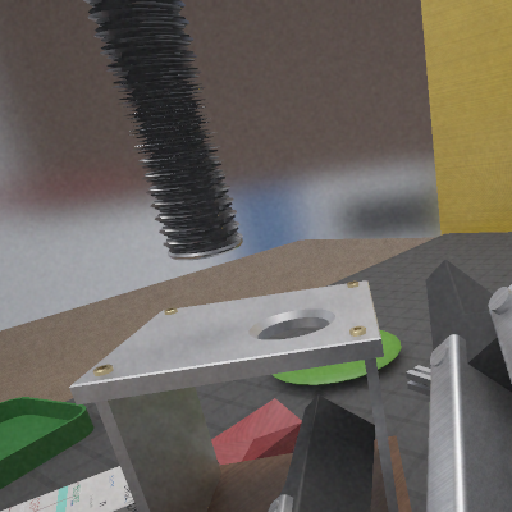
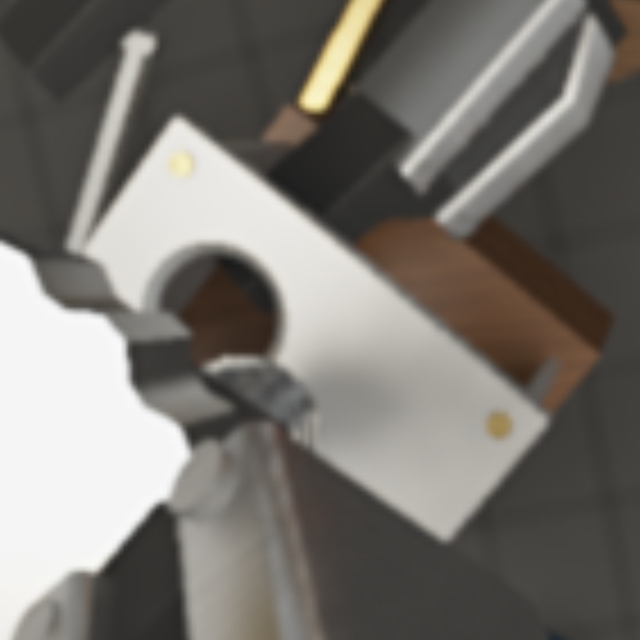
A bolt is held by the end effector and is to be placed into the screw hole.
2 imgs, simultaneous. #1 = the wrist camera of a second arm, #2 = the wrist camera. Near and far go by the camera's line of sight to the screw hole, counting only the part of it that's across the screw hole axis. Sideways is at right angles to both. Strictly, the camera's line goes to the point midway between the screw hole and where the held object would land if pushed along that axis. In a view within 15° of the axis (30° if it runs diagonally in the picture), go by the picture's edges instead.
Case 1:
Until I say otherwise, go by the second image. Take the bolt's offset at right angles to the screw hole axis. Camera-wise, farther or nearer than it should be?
Nearer

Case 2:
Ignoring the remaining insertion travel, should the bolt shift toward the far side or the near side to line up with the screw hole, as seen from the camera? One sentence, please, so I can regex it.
It should shift toward the far side.

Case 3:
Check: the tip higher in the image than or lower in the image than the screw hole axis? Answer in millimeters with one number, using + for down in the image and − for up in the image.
17.3

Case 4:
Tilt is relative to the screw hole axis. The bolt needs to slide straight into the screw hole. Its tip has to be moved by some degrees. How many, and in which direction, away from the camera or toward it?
5.6 degrees, toward the camera.

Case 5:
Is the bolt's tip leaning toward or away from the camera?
It's leaning away from the camera.

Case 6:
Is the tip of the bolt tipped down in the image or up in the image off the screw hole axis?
Down

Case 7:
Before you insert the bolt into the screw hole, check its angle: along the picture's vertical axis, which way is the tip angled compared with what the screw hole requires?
Down
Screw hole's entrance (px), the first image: [292, 323]
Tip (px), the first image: [206, 249]
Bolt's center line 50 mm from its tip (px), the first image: [143, 28]
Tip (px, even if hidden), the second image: [253, 427]
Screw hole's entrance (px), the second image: [212, 317]
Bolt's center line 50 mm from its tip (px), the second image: [148, 468]
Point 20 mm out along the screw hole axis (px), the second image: [169, 333]
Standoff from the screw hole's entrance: 23.7 mm
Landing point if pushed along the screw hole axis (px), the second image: [297, 399]
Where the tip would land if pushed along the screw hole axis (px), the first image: [228, 331]
